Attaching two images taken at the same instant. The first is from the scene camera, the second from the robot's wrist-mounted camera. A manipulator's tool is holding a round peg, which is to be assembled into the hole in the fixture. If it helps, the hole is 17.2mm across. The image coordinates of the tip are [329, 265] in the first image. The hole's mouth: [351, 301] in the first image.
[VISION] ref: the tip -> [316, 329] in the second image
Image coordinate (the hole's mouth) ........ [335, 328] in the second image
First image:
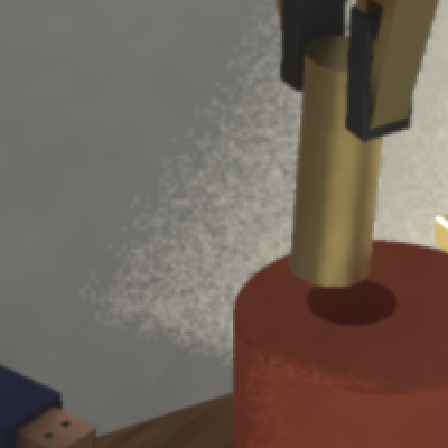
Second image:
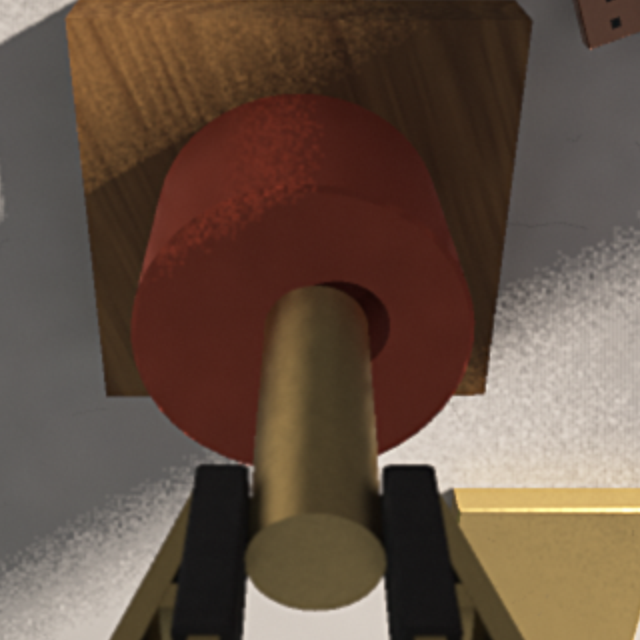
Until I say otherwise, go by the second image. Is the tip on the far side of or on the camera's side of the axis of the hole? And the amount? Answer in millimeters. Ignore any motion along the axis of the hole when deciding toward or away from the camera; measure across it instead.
8 mm to the camera's side
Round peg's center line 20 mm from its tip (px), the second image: [315, 422]
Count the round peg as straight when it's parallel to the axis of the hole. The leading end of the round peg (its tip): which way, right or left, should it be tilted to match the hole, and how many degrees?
Left, 2.3°
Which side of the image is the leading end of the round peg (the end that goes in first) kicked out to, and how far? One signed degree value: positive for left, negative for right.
-2.3°
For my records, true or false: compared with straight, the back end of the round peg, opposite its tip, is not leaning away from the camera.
False
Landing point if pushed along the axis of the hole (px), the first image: [327, 320]
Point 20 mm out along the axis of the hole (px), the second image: [343, 407]
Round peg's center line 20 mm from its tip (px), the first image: [338, 169]
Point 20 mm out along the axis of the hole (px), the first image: [355, 208]
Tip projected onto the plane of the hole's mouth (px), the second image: [313, 286]
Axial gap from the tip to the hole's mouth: 12 mm
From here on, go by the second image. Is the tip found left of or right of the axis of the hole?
Left
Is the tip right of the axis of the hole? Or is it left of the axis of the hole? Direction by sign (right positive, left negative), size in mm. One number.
-3
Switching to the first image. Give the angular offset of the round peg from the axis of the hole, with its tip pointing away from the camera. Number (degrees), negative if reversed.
+0.8
